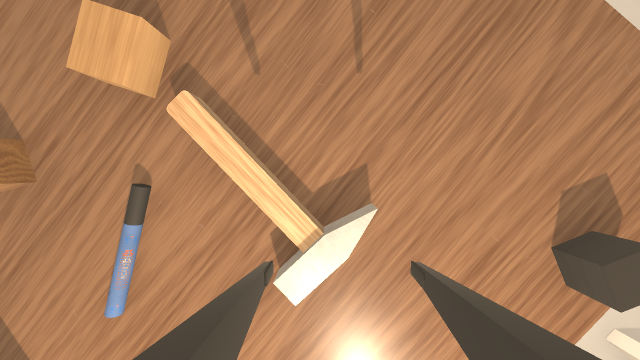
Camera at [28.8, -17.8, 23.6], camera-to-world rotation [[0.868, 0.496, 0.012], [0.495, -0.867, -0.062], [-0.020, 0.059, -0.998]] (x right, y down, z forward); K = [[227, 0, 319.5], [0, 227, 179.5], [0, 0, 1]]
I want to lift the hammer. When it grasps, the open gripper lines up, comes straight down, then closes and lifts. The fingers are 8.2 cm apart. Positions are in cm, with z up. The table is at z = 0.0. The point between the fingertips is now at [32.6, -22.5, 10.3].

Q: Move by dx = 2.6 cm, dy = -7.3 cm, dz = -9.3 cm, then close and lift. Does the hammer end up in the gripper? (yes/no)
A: no

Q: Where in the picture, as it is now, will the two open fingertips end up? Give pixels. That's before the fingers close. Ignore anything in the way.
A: [281, 298] and [361, 298]

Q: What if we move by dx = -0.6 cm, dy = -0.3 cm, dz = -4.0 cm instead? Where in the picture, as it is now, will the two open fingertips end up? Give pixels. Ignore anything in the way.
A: [276, 243] and [381, 244]

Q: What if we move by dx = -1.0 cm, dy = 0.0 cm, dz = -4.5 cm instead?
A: [274, 235] and [377, 235]

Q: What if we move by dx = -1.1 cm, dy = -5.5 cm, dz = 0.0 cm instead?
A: [215, 333] and [348, 334]

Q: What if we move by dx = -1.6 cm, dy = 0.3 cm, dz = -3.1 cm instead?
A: [265, 233] and [377, 234]
